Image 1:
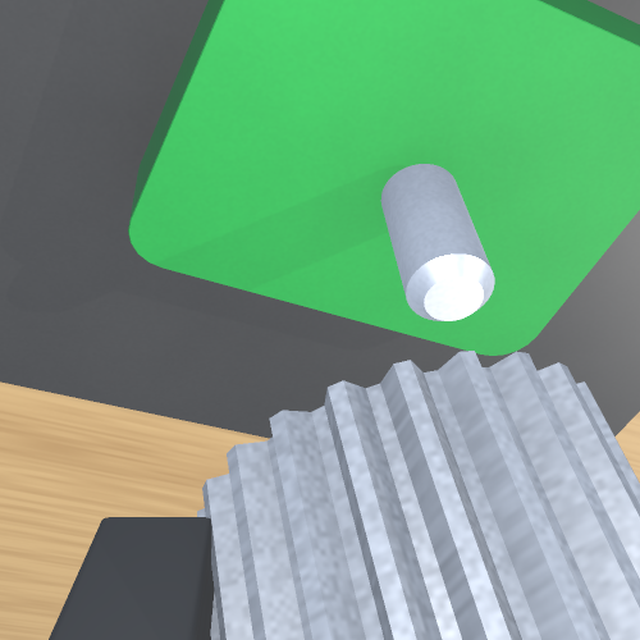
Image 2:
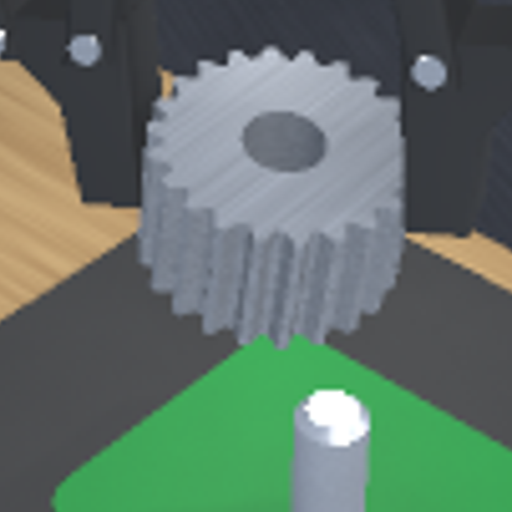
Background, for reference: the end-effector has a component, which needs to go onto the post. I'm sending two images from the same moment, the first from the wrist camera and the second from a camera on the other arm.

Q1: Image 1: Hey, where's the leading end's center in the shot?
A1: (401, 474)
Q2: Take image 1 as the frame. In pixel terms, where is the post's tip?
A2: (454, 299)
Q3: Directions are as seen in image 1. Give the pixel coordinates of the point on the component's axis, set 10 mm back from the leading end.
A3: (435, 580)
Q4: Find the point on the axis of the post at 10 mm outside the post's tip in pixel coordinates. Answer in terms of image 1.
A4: (473, 357)
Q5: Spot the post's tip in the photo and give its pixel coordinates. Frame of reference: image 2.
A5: (332, 408)
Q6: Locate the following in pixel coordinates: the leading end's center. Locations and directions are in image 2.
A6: (268, 245)
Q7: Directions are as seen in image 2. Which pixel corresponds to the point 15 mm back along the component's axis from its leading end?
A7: (278, 177)
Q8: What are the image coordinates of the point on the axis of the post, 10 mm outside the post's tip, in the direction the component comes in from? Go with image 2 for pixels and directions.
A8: (335, 359)
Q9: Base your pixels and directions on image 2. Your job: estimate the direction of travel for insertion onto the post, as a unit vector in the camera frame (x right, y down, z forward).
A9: [-0.01, 0.85, 0.52]
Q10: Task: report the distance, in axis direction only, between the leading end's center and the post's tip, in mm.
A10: 27
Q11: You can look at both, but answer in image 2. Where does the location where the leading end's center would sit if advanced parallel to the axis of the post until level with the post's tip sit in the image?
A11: (264, 379)
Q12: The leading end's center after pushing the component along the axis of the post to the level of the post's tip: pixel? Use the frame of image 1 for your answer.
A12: (363, 286)
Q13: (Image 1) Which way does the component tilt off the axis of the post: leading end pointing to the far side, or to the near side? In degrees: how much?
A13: 10° to the near side
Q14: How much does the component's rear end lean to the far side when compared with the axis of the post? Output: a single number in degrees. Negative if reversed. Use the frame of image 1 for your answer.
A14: 10
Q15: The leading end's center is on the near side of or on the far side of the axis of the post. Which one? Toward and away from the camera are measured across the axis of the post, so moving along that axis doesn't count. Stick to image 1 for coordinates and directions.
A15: near side
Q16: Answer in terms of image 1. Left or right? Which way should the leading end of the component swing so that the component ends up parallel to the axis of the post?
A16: right
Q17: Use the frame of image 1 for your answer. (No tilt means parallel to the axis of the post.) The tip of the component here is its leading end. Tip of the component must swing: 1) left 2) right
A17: 2
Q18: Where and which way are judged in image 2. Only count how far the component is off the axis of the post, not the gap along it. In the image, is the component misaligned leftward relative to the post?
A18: Yes
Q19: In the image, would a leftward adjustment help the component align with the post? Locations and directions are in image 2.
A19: No
